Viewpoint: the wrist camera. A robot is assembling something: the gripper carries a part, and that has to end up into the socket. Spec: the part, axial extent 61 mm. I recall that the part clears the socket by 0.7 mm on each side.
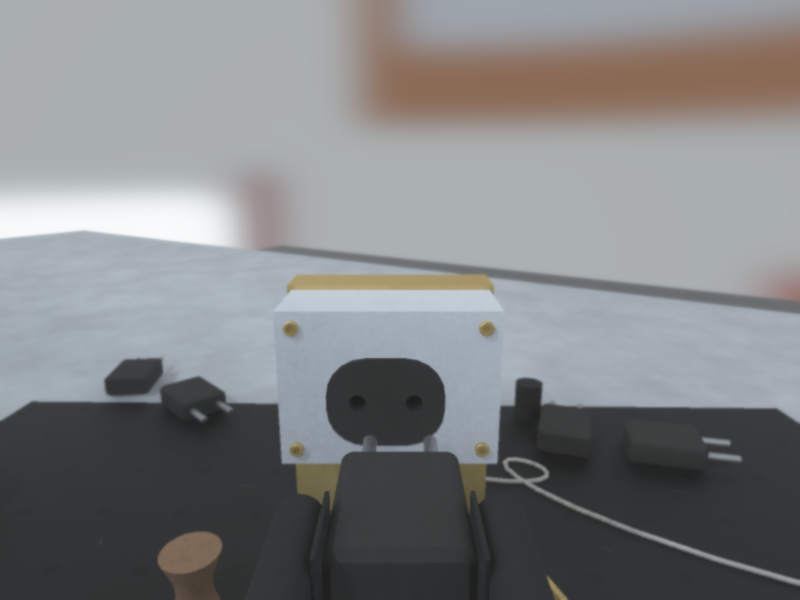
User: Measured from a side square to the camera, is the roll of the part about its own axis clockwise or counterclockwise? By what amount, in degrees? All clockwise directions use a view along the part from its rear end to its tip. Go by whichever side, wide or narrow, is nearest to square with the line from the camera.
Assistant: 0°

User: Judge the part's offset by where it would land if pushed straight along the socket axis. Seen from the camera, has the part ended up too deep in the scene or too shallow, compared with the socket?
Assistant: Too deep

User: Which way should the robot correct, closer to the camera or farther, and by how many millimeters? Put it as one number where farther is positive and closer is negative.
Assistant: -8.0 mm

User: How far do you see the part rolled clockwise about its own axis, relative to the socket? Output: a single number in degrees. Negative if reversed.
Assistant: 0

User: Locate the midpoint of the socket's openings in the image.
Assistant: (385, 403)

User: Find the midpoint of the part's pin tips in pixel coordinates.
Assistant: (399, 440)

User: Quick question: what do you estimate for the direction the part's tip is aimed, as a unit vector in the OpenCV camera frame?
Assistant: [0.00, -0.25, 0.97]

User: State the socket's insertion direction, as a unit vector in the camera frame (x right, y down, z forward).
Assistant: [0.00, -0.25, 0.97]

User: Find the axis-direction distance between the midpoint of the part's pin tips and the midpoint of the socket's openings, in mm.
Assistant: 10.1 mm

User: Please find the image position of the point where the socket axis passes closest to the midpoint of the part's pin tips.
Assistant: (384, 417)

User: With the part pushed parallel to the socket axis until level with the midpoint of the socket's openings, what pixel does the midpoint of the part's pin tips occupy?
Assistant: (399, 425)
